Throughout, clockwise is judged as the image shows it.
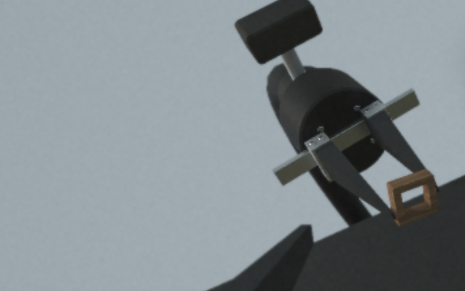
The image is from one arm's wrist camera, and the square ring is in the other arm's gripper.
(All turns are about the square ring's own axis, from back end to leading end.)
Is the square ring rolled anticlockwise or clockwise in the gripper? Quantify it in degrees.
15 degrees clockwise
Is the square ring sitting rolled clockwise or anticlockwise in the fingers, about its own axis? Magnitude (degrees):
15 degrees clockwise
